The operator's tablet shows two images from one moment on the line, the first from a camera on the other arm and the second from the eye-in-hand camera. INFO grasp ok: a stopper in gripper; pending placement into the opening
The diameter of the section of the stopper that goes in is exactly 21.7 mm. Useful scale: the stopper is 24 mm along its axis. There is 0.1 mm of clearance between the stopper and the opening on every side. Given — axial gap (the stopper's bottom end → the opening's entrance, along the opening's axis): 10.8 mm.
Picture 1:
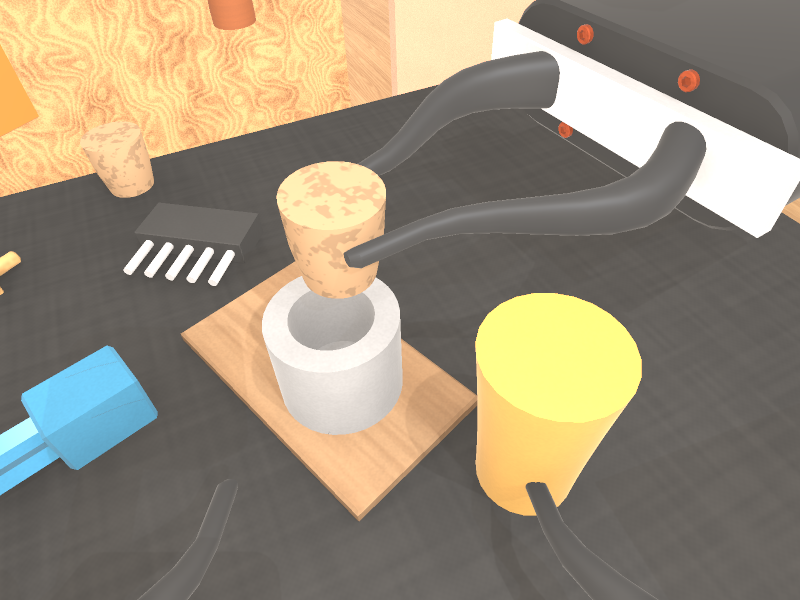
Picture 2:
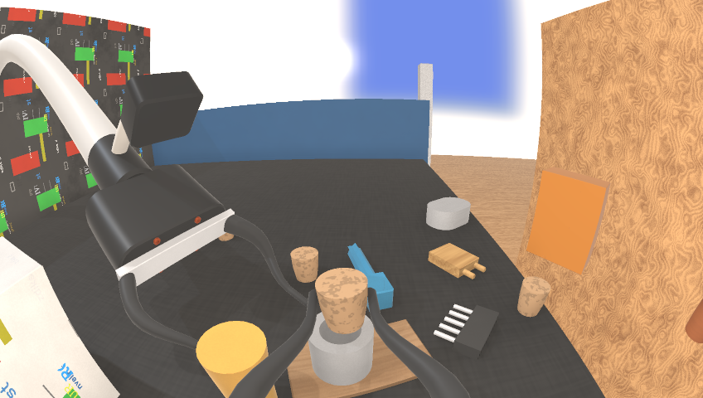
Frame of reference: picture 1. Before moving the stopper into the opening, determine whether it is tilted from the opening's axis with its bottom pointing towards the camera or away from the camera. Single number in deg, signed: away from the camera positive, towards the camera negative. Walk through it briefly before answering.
Bottom at (339, 270)
20 mm back along its center line: (333, 206)
If it were straight, that would be at (330, 204)
The difference has a component of 2.4 px towards the camera
At about 2.81 px/mm, that's 2.4 / 2.81 = 0.9 mm
Its rear end leans asin(0.9 / 20) = 3° that way, so its bottom points away from the camera
Answer: 3
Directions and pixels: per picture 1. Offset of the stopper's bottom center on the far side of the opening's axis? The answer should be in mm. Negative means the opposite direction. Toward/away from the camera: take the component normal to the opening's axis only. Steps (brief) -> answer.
Picture 1: bottom at (339, 270), opening at (331, 315)
Picture 2: bottom at (345, 320), opening at (340, 329)
Let g be the gap along the axis, d the offset away from picture 1's camera, and s the offset to the right in picture 1
s ≈ 3.8 mm
In picture 1 it looks 10.4 mm out along the axis: 0.67 g + 0.74 d - 0.02 s = 10.4
In picture 2 it looks 4.0 mm out along the axis: 0.71 g - 0.26 d - 0.66 s = 4.0
Solving: g = 10.8 mm, d = 4.4 mm
Answer: 4.4
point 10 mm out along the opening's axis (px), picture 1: (326, 288)
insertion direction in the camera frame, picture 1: [0.03, 0.69, 0.72]
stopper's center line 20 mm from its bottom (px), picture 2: (341, 288)
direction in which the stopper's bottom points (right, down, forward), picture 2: [0.06, 0.94, 0.34]
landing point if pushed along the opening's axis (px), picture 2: (345, 335)
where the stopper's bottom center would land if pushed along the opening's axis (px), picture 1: (344, 301)
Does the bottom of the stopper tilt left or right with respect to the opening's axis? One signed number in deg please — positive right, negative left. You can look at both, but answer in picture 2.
3
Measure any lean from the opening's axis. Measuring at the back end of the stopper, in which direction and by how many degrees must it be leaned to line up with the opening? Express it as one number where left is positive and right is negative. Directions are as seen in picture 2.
-3°
